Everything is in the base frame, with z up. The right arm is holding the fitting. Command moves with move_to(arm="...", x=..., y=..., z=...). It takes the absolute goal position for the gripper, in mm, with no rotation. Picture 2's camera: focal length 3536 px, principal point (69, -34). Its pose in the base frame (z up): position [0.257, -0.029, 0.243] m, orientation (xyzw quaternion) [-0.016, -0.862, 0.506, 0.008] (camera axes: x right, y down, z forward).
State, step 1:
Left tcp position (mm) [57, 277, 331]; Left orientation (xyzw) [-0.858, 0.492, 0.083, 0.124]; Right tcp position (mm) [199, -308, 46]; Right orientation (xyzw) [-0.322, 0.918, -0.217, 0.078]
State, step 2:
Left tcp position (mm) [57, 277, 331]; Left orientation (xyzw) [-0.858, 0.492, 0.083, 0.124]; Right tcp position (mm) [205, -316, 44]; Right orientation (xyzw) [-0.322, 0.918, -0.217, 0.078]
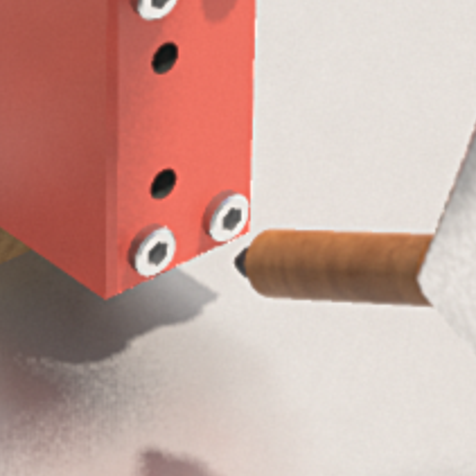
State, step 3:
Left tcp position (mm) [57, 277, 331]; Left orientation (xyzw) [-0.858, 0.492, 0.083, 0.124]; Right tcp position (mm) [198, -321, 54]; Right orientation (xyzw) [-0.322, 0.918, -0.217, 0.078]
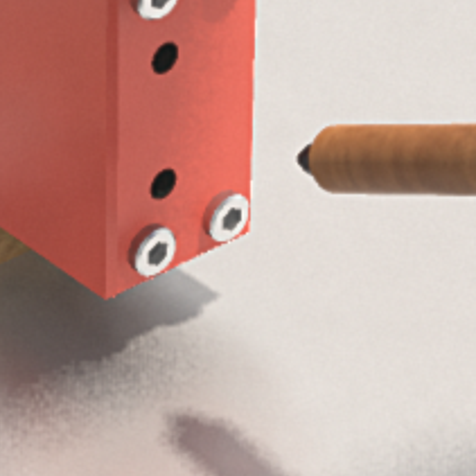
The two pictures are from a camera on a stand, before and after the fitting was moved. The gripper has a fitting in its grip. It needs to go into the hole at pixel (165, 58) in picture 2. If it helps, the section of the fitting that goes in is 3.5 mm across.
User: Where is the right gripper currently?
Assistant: [198, -321, 54]

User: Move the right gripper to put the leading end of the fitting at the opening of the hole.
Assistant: move_to(arm="right", x=212, y=-339, z=56)
